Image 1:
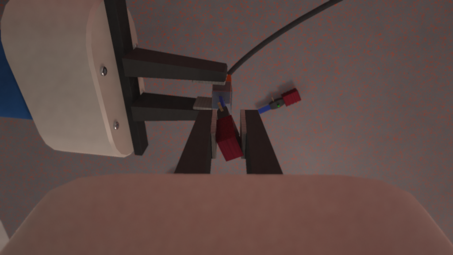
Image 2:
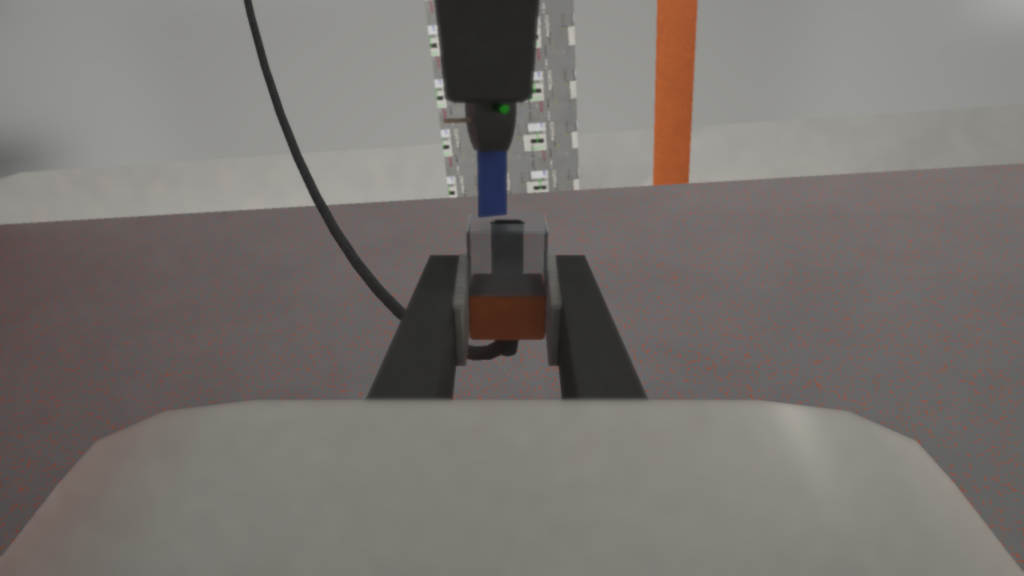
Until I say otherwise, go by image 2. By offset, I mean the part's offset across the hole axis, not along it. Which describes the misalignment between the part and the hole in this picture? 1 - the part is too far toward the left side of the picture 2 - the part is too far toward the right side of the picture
1
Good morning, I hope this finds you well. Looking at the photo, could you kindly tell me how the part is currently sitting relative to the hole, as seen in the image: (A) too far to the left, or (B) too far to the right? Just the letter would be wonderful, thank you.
A
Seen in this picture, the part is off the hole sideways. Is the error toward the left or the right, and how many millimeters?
Toward the left, 3 mm
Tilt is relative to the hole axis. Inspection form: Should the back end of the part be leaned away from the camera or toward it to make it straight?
The back end should be leaned 5° toward the camera.
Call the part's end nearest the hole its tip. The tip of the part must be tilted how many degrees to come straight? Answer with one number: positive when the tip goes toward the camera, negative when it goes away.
-5°
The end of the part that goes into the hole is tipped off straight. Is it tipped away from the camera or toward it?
toward
